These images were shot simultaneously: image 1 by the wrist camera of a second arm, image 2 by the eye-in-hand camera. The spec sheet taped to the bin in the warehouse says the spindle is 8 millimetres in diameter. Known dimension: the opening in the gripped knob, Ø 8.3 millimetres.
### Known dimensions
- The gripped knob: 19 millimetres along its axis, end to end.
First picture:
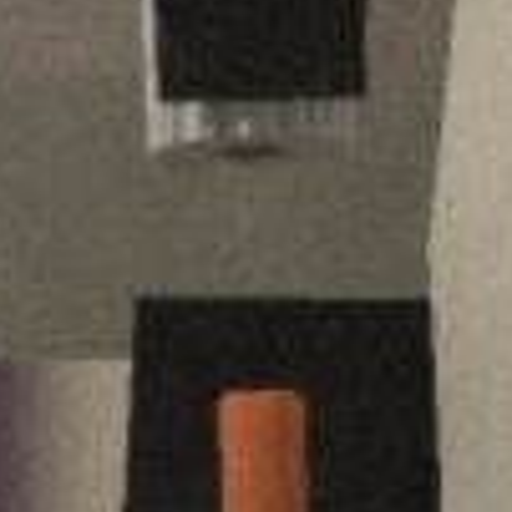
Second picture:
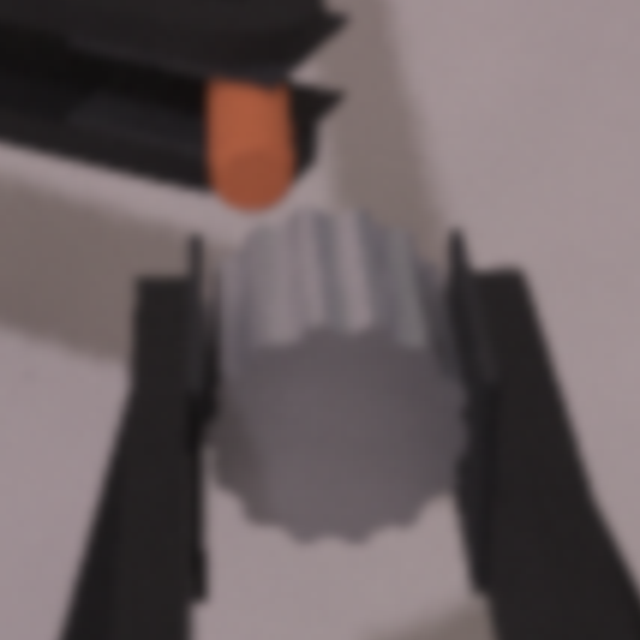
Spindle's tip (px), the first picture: (261, 393)
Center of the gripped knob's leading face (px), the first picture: (251, 151)
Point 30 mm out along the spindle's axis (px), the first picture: (247, 87)
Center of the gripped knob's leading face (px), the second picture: (324, 314)
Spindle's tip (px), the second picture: (252, 179)
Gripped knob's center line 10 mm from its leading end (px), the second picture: (331, 375)
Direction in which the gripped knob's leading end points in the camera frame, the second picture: [0.00, -0.40, 0.92]
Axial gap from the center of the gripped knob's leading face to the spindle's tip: 24.5 mm
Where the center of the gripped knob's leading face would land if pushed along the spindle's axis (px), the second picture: (309, 185)
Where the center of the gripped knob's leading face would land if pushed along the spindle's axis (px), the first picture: (262, 395)
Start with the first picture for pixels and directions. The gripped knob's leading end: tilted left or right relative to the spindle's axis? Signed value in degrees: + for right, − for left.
0
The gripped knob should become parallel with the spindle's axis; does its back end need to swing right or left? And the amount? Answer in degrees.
0°
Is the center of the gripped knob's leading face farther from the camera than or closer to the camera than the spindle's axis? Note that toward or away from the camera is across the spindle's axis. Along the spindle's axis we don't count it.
Farther
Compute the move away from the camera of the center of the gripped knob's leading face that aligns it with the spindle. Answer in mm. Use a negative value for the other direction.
-5.5
